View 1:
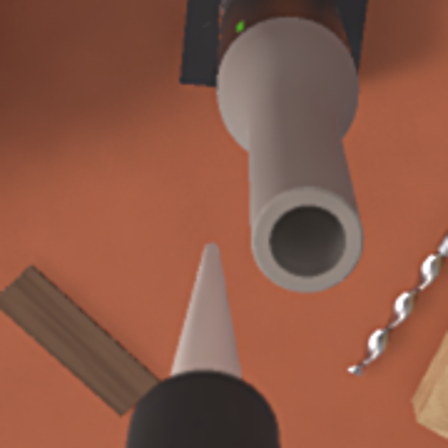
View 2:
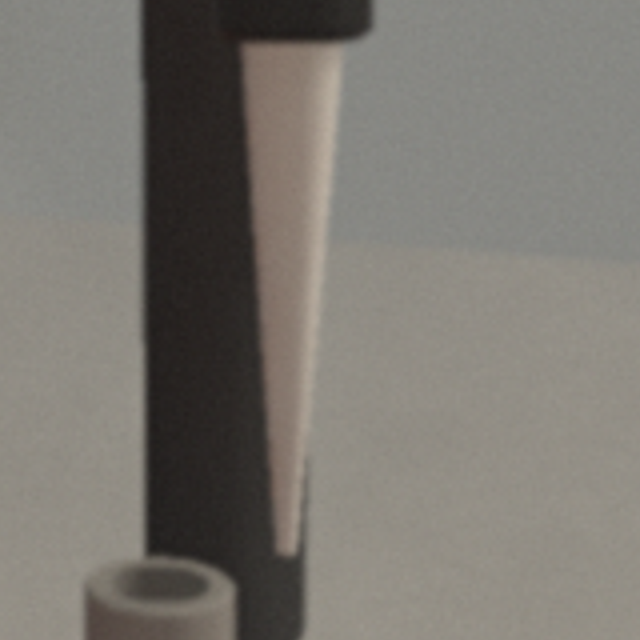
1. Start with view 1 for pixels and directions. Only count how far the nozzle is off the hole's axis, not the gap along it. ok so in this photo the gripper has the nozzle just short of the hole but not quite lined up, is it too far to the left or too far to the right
too far to the left

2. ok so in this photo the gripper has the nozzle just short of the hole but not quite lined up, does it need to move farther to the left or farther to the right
farther to the right

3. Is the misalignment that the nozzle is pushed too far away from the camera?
No

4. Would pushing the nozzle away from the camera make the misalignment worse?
No

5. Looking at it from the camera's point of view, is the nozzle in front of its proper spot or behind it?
front
